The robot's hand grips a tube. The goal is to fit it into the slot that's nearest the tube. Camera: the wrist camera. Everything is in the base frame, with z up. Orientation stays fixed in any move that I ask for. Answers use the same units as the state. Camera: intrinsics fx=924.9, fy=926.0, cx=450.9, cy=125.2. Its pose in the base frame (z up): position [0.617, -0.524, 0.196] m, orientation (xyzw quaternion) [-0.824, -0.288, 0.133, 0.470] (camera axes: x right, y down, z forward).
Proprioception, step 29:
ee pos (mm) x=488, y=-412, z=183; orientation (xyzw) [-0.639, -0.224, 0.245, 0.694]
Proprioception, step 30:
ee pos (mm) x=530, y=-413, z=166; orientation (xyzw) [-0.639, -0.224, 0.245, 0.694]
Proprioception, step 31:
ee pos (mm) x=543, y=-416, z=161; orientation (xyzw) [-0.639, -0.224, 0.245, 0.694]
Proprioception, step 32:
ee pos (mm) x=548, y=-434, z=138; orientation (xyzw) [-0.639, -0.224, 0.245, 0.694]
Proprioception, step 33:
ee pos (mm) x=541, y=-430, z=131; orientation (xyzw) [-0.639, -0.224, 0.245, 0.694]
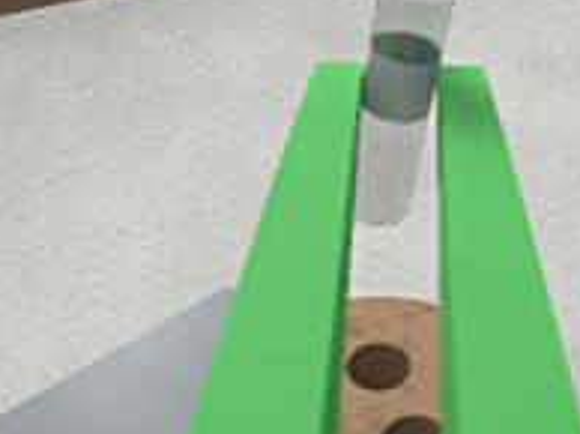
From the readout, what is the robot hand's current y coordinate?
-430 mm
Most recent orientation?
[-0.639, -0.224, 0.245, 0.694]
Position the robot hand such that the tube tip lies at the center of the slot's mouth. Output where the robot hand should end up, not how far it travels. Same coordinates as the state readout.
x=542, y=-429, z=96
